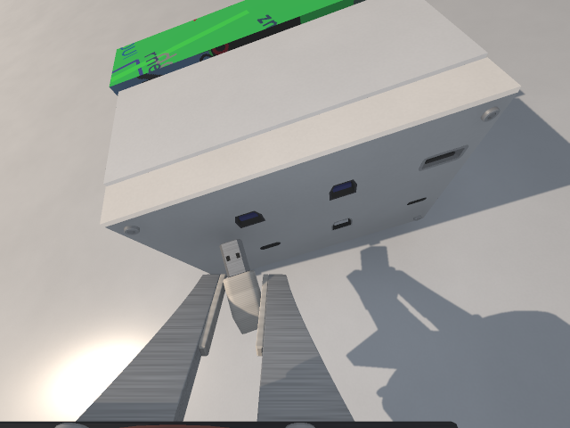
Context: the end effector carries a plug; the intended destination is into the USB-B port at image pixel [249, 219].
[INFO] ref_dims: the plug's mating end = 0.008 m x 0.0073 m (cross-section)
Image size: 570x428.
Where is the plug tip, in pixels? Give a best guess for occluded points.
x=230, y=242

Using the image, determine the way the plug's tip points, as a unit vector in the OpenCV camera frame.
[-0.31, -0.93, 0.18]

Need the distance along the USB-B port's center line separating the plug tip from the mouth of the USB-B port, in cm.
0.36 cm

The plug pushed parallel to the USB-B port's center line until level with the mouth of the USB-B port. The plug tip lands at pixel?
x=229, y=233

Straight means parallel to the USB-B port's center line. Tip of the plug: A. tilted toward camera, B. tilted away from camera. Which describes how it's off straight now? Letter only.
A

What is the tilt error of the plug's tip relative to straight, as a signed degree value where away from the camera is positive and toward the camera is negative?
-17°

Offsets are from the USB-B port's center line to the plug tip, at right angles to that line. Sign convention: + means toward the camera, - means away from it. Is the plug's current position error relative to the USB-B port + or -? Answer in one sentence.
The error is -.

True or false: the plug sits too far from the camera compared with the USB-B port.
True

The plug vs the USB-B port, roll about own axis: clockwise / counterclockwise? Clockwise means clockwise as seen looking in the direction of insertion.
clockwise

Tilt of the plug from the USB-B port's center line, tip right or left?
left

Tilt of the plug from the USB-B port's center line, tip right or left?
left
